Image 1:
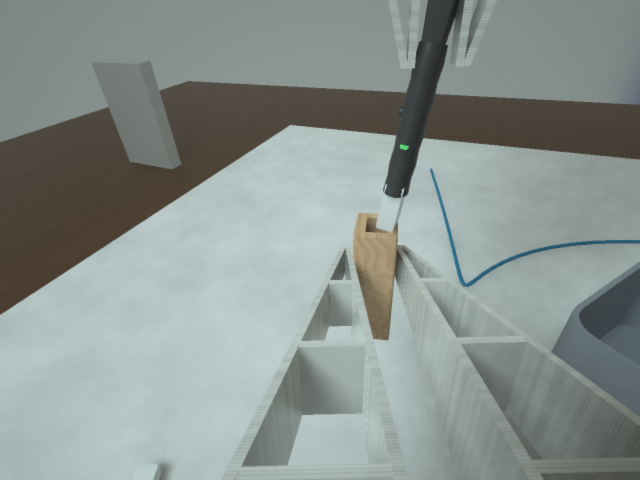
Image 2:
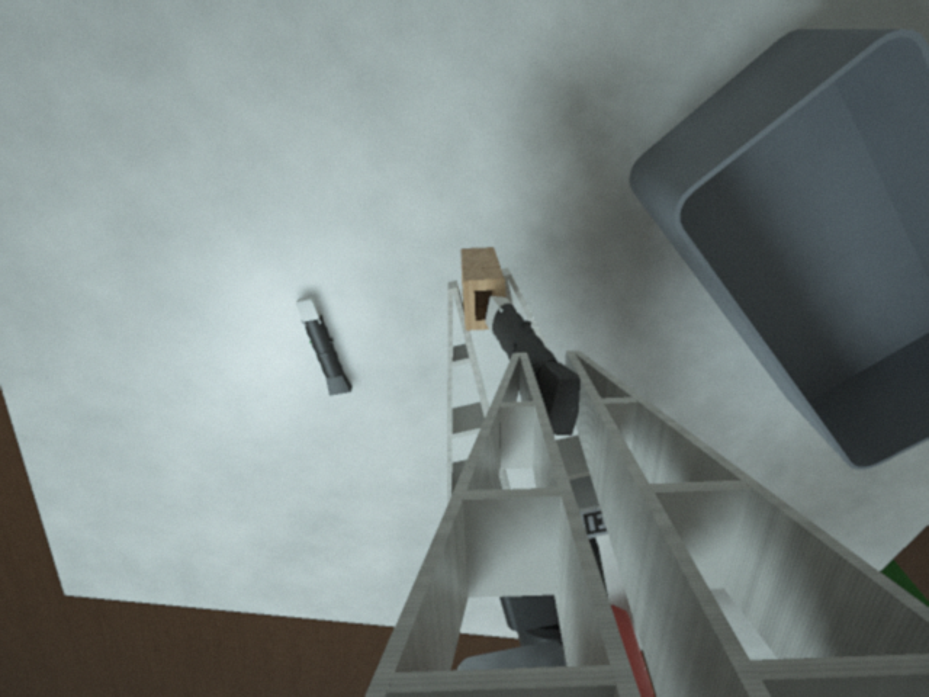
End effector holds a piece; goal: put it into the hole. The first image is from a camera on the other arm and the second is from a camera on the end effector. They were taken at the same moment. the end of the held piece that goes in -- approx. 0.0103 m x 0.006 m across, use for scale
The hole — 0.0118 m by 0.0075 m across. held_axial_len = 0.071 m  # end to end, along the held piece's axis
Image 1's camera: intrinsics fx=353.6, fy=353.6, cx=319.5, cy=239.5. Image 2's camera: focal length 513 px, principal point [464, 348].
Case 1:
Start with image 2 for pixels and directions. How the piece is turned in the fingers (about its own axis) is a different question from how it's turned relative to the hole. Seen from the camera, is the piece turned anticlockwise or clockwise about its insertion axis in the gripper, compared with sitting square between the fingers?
Clockwise
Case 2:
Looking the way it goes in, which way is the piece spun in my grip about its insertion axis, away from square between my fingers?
Clockwise
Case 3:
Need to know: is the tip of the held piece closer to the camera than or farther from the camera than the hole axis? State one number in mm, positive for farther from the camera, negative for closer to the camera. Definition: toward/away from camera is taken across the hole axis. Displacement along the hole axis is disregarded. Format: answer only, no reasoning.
2.0
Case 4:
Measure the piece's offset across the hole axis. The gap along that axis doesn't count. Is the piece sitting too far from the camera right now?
Yes
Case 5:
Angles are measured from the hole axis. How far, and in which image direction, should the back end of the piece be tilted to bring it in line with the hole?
9° to the left
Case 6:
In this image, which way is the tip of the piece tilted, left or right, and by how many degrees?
Left, 9 degrees
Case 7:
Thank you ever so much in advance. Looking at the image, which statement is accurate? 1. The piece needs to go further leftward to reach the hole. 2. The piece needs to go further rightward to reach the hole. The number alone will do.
1
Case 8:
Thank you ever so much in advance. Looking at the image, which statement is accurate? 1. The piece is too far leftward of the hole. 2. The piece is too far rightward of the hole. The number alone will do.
2
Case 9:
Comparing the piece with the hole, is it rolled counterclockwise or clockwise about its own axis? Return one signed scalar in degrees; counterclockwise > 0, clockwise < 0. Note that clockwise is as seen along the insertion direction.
-12
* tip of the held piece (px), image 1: [386, 225]
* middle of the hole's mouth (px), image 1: [376, 224]
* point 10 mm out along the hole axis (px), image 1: [378, 199]
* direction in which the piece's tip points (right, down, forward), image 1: [-0.13, 0.86, 0.50]
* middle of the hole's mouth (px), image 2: [484, 305]
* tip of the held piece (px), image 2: [495, 309]
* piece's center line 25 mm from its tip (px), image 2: [513, 335]
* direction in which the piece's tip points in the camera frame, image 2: [-0.19, -0.40, 0.90]
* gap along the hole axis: 0.8 mm
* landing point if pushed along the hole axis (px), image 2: [494, 308]
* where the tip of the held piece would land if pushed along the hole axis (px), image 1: [386, 227]
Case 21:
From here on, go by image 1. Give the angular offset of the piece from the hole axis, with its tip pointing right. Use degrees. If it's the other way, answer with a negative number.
-9
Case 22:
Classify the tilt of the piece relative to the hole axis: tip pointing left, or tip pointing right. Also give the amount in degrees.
9 degrees left
